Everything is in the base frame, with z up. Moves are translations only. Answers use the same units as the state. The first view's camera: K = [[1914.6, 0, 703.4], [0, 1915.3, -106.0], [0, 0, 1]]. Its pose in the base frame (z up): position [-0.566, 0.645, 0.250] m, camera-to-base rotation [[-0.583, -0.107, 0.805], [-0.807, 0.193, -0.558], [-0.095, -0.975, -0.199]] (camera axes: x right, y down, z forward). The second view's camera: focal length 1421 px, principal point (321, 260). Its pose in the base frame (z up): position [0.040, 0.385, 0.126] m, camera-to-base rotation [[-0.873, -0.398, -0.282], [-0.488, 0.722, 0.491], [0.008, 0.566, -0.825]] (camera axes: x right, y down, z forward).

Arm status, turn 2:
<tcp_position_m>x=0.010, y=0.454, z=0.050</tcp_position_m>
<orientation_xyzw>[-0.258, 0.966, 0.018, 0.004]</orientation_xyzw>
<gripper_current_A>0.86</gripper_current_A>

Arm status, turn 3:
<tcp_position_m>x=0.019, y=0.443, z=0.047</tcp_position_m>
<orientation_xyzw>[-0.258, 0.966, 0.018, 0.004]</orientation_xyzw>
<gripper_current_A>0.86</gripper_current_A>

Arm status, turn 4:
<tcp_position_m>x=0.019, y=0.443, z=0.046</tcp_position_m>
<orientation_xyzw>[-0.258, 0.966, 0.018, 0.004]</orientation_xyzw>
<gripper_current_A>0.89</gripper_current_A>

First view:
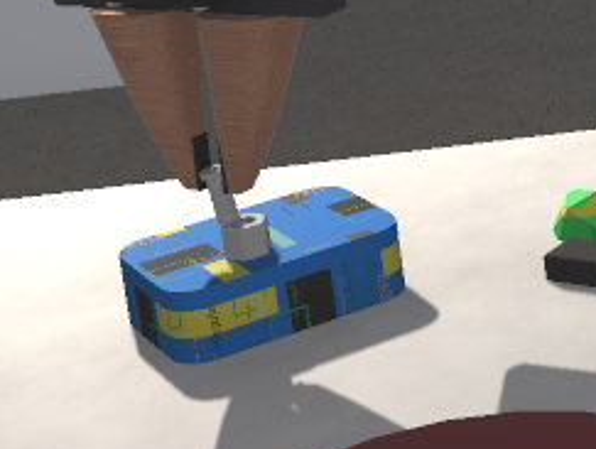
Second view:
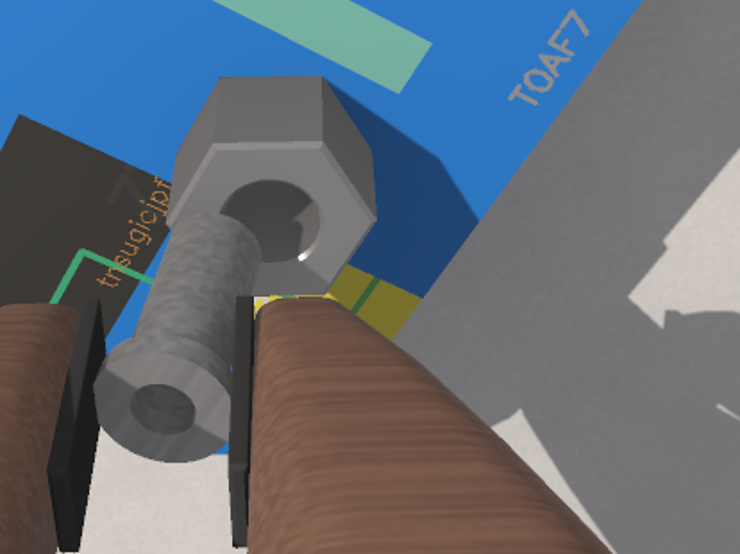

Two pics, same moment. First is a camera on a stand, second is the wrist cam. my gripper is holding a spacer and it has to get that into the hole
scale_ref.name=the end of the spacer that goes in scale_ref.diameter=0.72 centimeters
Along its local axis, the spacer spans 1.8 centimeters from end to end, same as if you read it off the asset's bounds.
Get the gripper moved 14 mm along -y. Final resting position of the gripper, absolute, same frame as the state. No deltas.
x=0.019, y=0.429, z=0.046

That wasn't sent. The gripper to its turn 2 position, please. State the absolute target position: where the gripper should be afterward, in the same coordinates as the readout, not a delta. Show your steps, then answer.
Now at x=0.019, y=0.443, z=0.046
Move by x=-0.009, y=0.011, z=0.004
x: 0.019 - 0.009 = 0.010
y: 0.443 + 0.011 = 0.454
z: 0.046 + 0.004 = 0.050
So: x=0.010, y=0.454, z=0.050
